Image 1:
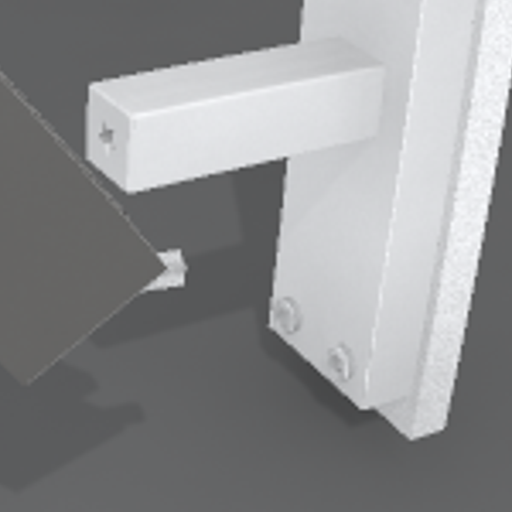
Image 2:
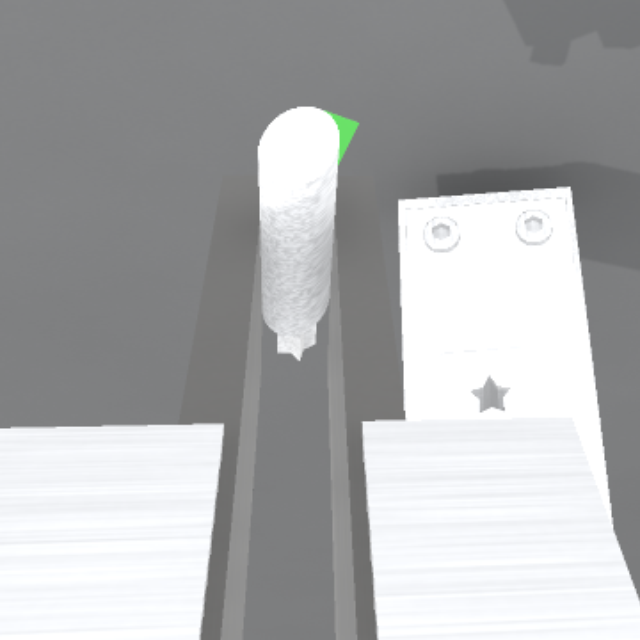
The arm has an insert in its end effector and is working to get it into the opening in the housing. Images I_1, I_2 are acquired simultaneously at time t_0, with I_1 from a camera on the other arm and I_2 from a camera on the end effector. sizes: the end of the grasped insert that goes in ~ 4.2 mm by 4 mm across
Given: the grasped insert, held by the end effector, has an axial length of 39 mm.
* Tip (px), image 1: (180, 267)
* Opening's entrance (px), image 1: (107, 138)
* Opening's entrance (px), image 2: (490, 395)
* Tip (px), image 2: (295, 343)
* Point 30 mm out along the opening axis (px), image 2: (480, 262)
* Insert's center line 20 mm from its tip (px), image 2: (297, 254)
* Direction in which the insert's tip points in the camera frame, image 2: [-0.13, 0.60, 0.79]
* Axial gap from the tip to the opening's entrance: 1.8 mm
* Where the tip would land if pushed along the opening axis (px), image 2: (297, 350)
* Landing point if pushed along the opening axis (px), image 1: (193, 263)
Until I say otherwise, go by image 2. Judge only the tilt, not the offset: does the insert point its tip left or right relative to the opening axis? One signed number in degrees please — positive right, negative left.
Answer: -8.9
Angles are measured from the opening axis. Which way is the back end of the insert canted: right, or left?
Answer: It's canted right.
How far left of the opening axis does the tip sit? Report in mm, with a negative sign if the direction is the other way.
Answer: 19.4
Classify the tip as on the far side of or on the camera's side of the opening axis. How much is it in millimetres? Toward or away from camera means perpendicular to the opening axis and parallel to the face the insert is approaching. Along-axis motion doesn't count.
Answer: 10.6 mm to the far side
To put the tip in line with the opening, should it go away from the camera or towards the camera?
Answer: Towards
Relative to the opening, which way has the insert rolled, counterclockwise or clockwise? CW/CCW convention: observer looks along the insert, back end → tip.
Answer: Clockwise
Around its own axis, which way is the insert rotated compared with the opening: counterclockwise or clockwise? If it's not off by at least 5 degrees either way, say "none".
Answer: Clockwise
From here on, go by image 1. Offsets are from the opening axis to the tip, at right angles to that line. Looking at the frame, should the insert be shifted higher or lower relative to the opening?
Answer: Higher
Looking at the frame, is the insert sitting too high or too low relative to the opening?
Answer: Too low
